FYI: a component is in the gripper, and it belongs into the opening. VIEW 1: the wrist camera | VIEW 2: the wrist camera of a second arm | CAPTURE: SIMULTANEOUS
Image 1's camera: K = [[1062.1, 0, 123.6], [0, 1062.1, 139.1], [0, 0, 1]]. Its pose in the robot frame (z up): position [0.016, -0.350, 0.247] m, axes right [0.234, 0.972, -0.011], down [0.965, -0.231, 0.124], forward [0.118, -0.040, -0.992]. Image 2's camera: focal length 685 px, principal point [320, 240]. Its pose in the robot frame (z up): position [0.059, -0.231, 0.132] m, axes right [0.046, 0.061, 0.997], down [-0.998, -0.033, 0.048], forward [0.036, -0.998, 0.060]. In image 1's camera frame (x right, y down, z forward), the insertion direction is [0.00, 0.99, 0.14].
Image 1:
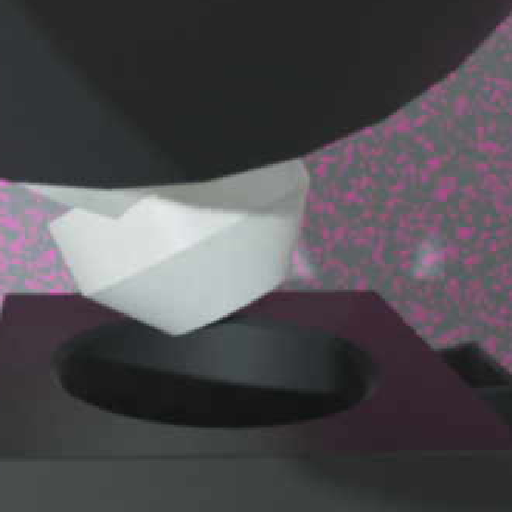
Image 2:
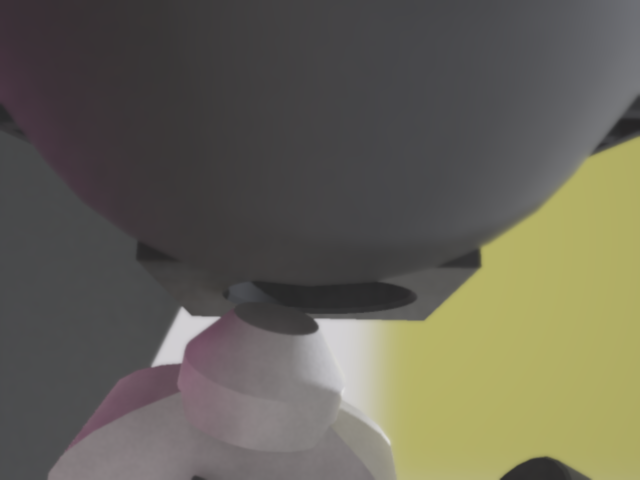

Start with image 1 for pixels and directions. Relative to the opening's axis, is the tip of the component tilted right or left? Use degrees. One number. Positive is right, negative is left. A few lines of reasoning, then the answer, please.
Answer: Tip at [231, 303]
10 mm back along its center line: [188, 222]
If it were straight, that would be at [232, 213]
The difference has a component of 43.8 px left
At about 9.14 px/mm, that's 43.8 / 9.14 = 4.8 mm
Its rear end leans asin(4.8 / 10) = 29° that way, so its tip points right
=> 29
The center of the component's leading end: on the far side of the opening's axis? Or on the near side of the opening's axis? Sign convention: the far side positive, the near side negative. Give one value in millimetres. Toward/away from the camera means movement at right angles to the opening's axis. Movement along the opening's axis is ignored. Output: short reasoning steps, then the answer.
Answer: Image 1: tip at [231, 303], opening at [212, 362]
Image 2: tip at [276, 317], opening at [319, 297]
Let g be the gap along the axis, d the offset away from image 1's camera, and s the offset to the right in image 1
s ≈ 1.9 mm
In image 1 it looks 6.4 mm out along the axis: 0.94 g + 0.34 d = 6.4
In image 2 it looks -7.2 mm across the axis (right is positive): -0.99 d + 0.15 s = -7.2
Solving: g = 4.1 mm, d = 7.6 mm
=> 7.6
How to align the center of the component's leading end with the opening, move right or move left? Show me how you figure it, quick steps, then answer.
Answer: Tip at [231, 303], opening at [212, 362]
Gap along the axis ≈ 4.1 mm
Pushed straight in, it lands at [230, 339]
Its miss has a component of 17.7 px right
Scale that way ≈ 9.38 px/mm
Offset = 17.7 / 9.38 = 1.9 mm
=> left
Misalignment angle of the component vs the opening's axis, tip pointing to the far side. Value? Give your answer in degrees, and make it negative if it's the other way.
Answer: -9
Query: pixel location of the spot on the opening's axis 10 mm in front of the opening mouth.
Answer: [213, 268]
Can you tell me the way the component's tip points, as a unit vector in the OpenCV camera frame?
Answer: [0.46, 0.88, -0.07]
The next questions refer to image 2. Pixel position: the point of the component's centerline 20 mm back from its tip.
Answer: [252, 424]
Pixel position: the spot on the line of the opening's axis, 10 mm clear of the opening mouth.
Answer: [318, 355]
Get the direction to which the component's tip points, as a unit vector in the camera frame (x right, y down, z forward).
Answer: [0.23, -0.95, -0.20]
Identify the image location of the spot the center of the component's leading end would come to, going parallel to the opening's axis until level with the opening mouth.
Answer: [277, 293]
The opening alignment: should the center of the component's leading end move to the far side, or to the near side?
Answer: far side
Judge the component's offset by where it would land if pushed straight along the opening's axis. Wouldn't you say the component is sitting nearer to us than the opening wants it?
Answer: Yes
